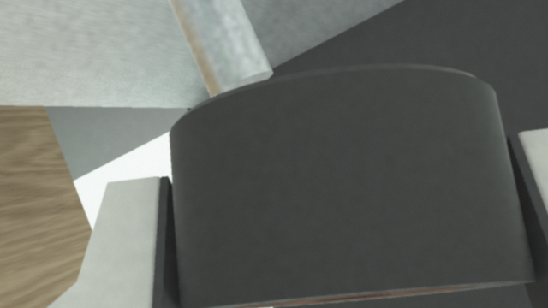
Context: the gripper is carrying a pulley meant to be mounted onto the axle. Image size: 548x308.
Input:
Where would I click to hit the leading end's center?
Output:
(326, 118)
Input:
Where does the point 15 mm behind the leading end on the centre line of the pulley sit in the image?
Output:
(344, 250)
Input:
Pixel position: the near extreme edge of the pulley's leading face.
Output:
(322, 65)
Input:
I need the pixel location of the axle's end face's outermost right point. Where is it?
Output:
(273, 72)
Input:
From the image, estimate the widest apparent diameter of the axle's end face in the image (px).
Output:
67
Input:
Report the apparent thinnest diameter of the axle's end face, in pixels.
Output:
12
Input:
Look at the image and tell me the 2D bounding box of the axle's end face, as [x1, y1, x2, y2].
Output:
[211, 71, 273, 100]
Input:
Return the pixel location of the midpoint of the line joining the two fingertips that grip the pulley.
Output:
(335, 187)
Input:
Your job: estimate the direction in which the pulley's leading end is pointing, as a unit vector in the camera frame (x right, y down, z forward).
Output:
[-0.08, -0.95, 0.31]
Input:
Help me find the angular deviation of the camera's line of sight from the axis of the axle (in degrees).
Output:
80
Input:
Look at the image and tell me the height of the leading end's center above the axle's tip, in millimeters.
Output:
8
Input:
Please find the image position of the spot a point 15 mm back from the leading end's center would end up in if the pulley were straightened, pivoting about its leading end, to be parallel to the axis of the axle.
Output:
(383, 240)
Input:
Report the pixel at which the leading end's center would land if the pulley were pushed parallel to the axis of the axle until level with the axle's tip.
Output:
(298, 60)
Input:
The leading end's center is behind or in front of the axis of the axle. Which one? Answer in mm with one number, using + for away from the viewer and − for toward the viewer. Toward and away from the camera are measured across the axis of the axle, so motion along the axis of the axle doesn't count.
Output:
0
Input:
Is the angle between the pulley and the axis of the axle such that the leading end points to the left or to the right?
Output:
Right
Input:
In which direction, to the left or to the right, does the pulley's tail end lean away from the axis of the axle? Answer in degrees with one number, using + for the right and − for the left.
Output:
-17
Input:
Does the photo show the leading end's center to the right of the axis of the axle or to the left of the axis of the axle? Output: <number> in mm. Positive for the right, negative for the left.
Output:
+7
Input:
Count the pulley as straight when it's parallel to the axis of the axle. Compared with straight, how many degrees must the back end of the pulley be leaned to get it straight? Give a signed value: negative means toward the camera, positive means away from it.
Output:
+10°
